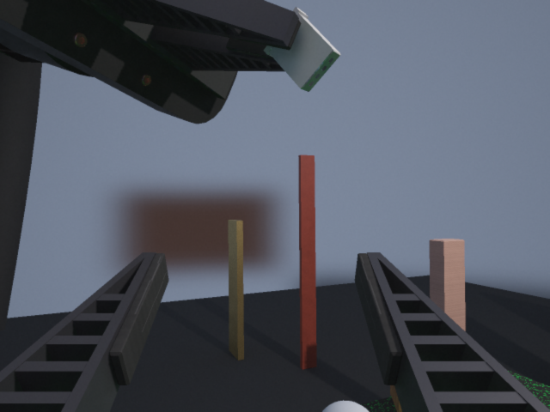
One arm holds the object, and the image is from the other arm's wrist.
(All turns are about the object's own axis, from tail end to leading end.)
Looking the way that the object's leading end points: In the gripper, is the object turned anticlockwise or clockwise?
clockwise
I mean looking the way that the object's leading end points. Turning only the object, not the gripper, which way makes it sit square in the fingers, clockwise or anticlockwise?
anticlockwise
